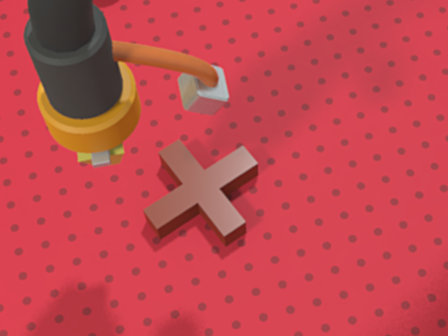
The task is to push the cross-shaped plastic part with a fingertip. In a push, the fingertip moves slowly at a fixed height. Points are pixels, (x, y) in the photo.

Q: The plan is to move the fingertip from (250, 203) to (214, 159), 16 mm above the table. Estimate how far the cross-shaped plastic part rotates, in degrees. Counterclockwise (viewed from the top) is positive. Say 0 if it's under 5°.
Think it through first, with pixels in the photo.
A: In the photo, it goes mostly up.
The center of mass is at (202, 192).
The push's line passes right of the center of mass.
Pushing up, right of the center of mass, turns it counterclockwise.
Answer: 36
